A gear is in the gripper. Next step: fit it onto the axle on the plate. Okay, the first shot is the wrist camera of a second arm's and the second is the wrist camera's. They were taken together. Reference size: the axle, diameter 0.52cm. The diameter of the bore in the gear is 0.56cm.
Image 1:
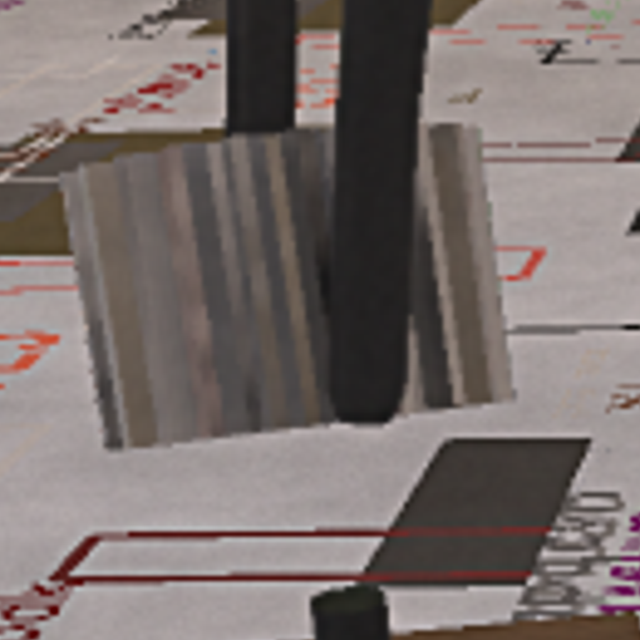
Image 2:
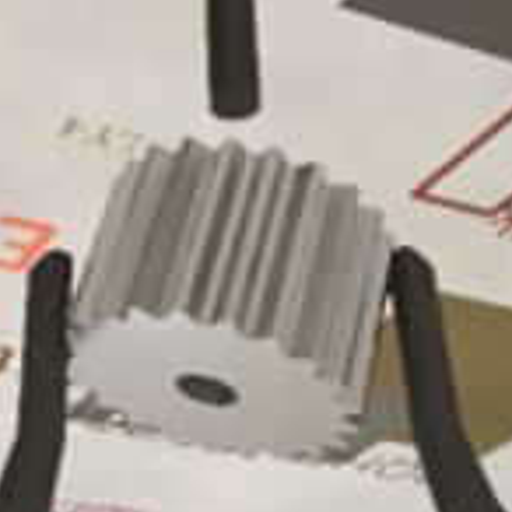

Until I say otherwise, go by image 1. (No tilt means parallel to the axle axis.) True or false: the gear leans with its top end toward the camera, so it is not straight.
False
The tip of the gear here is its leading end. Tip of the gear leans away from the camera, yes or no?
No
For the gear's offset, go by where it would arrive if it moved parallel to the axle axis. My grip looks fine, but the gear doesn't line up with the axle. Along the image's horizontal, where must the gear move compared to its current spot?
To the right of it.
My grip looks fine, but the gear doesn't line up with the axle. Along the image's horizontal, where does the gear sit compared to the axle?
To the left of it.
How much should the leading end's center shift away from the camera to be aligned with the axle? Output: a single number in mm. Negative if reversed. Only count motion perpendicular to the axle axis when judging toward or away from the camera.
1.4
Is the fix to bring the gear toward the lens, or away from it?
Away from the lens, 1.4 mm.
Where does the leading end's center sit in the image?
x=311, y=426
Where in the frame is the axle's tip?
x=348, y=599
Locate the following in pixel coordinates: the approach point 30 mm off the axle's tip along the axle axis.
x=297, y=144
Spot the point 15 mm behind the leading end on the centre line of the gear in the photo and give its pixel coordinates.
x=276, y=188
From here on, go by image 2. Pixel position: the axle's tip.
x=235, y=106
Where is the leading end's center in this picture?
x=252, y=225
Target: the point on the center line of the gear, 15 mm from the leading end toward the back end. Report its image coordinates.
x=212, y=369
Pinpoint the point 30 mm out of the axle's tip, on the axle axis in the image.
x=249, y=397
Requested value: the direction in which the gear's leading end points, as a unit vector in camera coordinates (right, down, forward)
[0.26, -0.78, 0.57]
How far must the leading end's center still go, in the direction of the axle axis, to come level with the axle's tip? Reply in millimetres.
12.5 mm
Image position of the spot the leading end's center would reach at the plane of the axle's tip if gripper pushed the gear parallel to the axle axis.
x=246, y=114
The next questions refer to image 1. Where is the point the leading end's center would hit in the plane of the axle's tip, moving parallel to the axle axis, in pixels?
x=332, y=608
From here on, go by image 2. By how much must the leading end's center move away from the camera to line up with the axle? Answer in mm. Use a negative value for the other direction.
-1.4
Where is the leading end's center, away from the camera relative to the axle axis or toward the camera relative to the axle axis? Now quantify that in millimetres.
away, 1.4 mm
